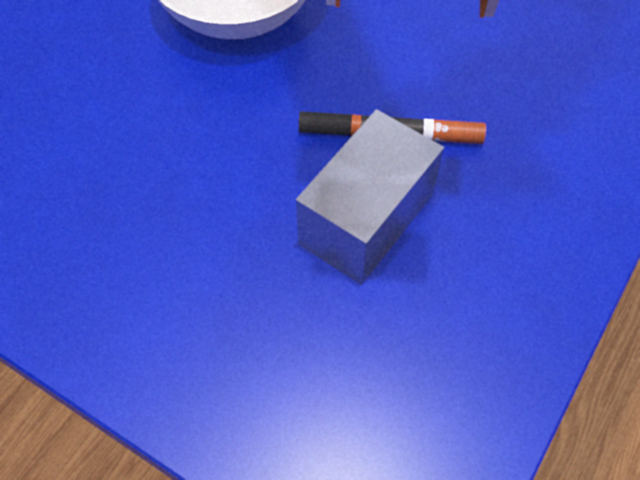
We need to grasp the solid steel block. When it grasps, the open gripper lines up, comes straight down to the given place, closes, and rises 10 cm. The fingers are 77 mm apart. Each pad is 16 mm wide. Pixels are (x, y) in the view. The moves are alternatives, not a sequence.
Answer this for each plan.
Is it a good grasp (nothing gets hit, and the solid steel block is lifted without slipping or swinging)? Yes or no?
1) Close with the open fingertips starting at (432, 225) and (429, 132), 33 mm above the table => No
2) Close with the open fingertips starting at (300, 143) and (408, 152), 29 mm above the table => No
